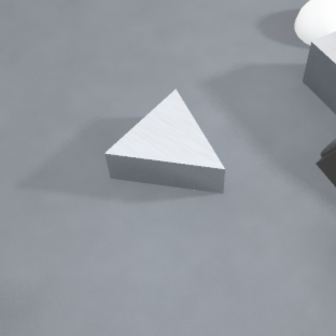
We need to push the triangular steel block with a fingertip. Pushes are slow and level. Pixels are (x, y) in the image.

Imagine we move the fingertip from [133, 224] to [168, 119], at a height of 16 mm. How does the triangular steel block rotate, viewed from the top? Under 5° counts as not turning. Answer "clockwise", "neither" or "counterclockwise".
clockwise
